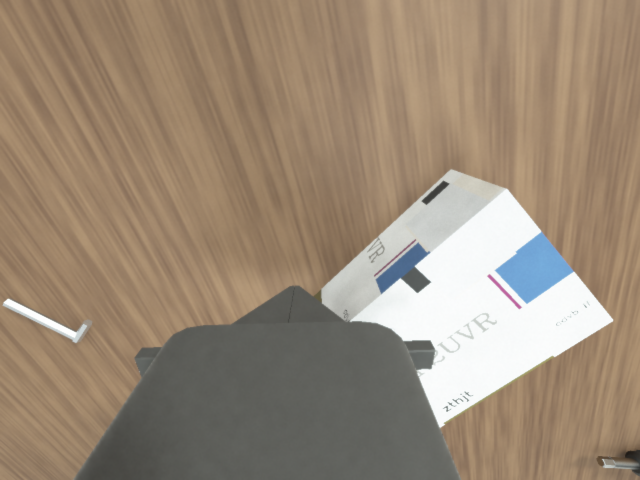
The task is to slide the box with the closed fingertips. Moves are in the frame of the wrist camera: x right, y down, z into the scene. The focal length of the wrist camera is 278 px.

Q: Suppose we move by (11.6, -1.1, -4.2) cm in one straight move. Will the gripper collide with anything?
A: Yes

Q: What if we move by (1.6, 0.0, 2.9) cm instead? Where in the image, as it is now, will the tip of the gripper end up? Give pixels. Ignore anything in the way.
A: (324, 281)

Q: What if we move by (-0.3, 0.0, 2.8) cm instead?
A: (294, 281)

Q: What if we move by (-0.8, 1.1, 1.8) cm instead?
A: (284, 302)

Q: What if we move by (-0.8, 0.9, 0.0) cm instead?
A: (280, 306)

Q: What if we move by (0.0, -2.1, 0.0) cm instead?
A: (295, 250)
